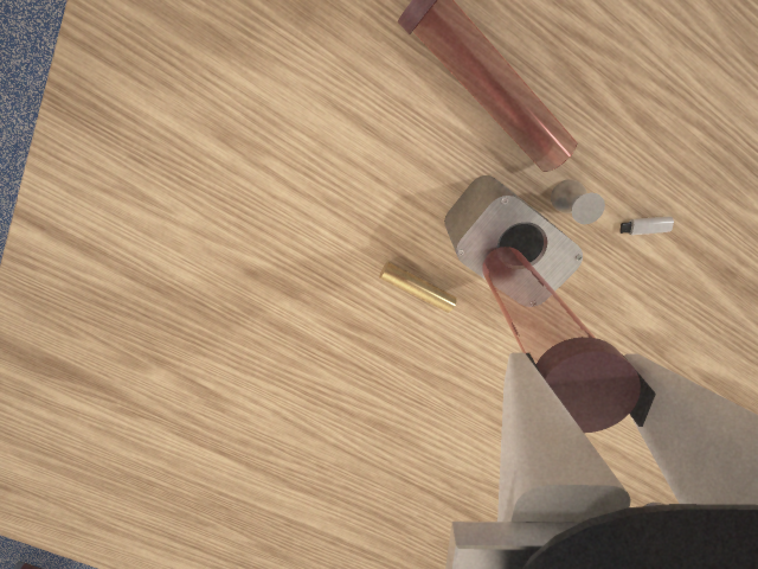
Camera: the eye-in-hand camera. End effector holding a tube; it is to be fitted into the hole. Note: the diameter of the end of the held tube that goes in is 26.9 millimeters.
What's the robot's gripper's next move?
Tilt the tube's tail end 2.6° right and 4.7° down in the image, pivoting on its tip. Move the tube 10.3 mm right and 13.1 mm up in the image. Then guide it straight in.
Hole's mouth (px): (522, 246)
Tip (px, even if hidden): (503, 266)
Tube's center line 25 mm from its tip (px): (513, 280)
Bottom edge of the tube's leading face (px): (501, 284)
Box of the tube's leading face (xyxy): [484, 248, 523, 284]
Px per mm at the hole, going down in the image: 1.5
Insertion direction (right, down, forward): [0.02, -0.43, 0.90]
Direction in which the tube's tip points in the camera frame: [0.06, -0.36, 0.93]
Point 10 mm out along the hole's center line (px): (526, 252)
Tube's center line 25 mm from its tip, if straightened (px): (514, 284)
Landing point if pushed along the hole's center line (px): (502, 265)
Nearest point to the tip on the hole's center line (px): (523, 247)
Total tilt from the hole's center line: 5.4°
